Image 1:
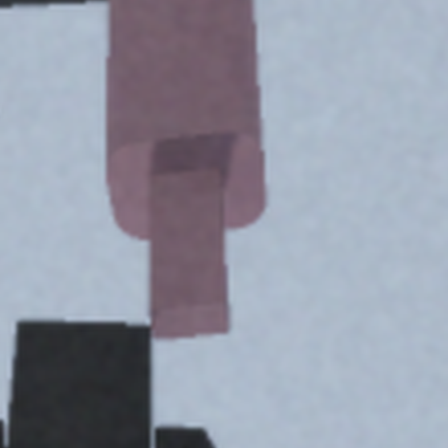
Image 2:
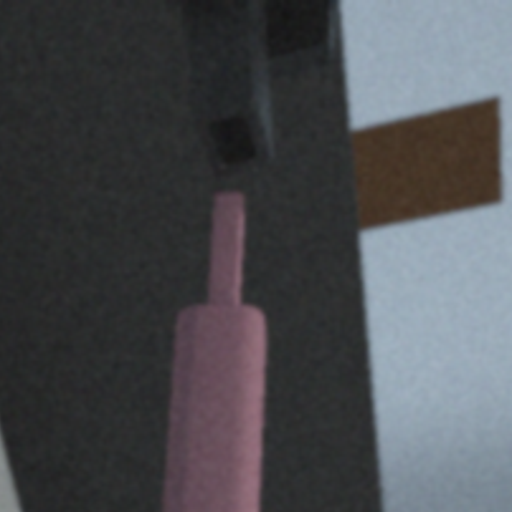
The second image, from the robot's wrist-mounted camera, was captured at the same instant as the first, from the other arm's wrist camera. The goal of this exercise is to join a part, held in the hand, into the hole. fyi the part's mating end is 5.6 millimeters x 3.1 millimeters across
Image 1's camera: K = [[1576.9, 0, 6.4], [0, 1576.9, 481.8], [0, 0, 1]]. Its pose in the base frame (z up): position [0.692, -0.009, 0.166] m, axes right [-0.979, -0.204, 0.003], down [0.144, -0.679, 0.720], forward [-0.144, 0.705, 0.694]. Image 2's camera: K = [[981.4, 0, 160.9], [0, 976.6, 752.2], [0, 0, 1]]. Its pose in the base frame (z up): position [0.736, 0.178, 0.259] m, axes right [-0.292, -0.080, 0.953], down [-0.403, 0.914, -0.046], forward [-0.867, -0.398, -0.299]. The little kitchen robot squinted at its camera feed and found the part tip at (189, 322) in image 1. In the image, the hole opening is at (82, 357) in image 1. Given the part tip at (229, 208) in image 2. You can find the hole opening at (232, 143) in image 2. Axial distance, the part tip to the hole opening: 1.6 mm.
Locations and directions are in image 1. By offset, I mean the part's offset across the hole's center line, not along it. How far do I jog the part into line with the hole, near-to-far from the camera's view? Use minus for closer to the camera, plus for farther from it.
+2 mm

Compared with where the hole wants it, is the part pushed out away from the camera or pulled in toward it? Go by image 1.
Pulled in
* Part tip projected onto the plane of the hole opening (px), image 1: (190, 335)
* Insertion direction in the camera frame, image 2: [-0.03, -0.99, 0.17]
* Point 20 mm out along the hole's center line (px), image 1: (88, 207)
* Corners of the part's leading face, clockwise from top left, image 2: (214, 192), (241, 191), (243, 224), (217, 225)
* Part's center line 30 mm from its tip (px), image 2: (215, 456)
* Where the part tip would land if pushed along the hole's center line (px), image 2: (228, 196)

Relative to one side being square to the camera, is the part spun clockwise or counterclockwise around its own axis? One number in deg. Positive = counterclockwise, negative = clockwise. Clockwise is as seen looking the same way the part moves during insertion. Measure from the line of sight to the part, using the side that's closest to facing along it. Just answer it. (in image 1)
-6
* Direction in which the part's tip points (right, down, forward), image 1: [-0.06, 0.74, -0.67]

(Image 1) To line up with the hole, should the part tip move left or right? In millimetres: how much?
Left, 8 mm

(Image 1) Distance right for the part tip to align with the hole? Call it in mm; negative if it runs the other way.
-8
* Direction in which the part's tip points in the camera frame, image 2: [0.06, -0.99, 0.14]

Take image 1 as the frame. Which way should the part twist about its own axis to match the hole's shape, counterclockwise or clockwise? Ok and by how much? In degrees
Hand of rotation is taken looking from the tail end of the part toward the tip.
Counterclockwise, 11°

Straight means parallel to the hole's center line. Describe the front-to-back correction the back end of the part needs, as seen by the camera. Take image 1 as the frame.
Leaning away from the camera

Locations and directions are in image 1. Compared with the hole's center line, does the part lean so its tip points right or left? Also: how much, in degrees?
0°
